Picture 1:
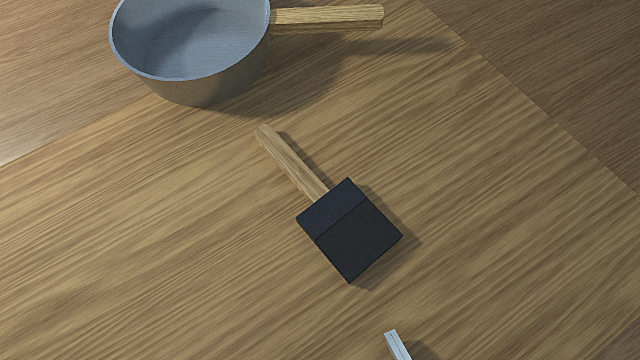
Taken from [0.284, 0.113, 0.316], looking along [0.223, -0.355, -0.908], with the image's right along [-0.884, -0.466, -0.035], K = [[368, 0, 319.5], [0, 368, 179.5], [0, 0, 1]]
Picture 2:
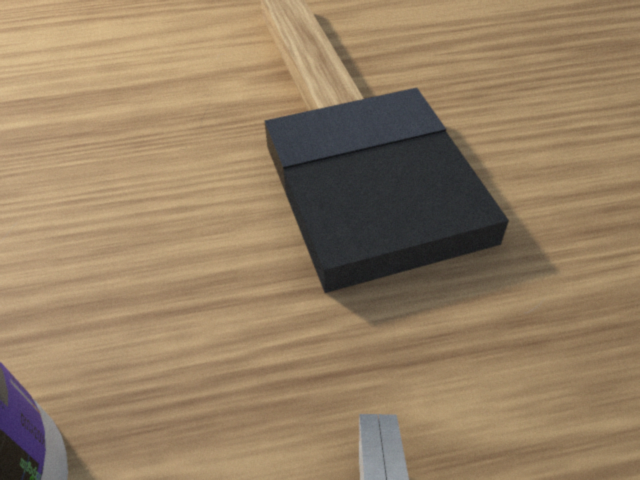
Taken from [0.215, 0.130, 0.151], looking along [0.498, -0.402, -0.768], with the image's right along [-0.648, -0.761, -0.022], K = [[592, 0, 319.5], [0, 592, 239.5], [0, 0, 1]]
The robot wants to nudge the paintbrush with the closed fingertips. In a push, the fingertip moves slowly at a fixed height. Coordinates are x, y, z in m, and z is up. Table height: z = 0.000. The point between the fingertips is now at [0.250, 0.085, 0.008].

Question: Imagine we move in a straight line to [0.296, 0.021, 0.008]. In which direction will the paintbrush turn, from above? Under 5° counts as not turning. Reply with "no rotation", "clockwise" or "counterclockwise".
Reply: counterclockwise
